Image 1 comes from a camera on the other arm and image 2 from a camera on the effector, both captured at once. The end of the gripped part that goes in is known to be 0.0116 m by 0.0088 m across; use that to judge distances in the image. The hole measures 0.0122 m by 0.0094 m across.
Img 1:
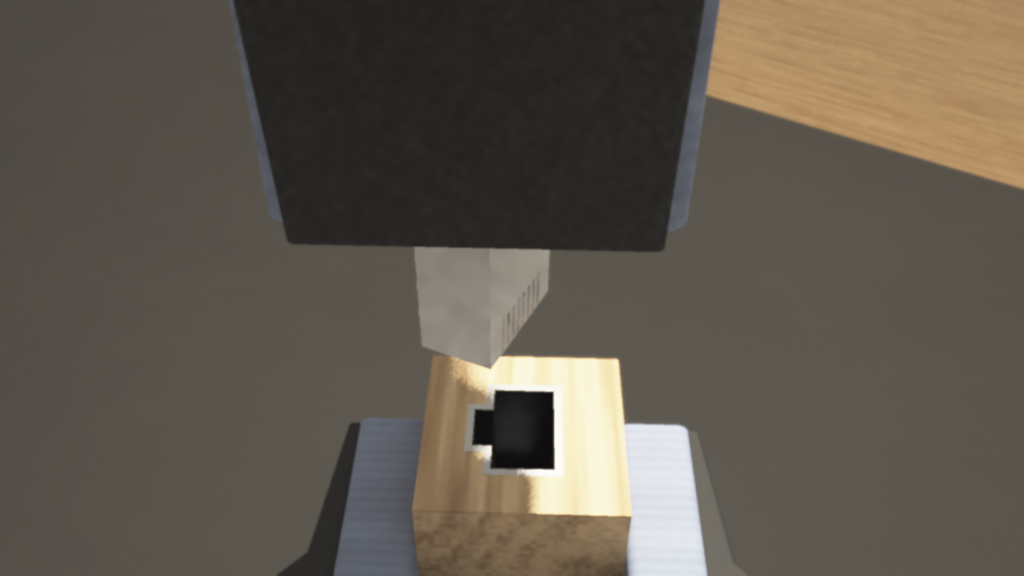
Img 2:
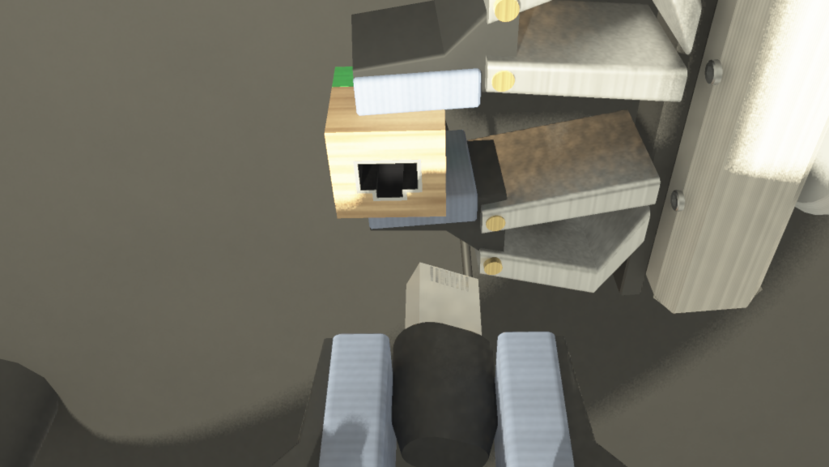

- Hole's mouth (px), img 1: (523, 428)
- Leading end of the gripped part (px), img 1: (487, 319)
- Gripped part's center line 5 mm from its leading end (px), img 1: (486, 275)
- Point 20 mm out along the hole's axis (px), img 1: (526, 294)
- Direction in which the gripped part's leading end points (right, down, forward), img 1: [0.00, 0.78, 0.63]
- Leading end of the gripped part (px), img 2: (442, 280)
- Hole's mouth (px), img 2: (388, 176)
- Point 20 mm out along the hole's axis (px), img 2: (384, 245)
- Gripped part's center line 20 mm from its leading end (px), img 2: (443, 371)
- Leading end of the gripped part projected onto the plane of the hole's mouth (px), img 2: (440, 188)
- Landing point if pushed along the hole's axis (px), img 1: (489, 503)
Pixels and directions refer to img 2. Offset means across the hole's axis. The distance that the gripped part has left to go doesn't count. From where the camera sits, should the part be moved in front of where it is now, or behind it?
in front
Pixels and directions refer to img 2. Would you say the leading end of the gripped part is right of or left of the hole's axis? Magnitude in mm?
10.9 mm right
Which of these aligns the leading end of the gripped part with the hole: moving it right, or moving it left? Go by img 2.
Left
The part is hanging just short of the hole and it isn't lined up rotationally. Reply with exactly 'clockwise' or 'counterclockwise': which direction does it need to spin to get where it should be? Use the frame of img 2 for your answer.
counterclockwise
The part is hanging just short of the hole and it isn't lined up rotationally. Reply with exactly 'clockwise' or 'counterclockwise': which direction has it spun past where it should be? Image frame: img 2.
clockwise
